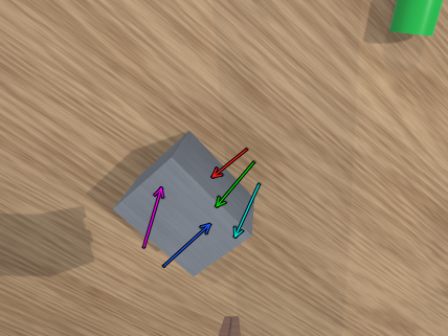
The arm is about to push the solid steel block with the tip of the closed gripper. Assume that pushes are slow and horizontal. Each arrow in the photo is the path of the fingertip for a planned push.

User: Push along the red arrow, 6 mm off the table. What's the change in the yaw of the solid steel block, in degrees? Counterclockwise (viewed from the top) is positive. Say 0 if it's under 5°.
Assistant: 0

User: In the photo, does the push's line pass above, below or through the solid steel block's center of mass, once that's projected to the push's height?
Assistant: Through it

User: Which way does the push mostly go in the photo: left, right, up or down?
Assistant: left
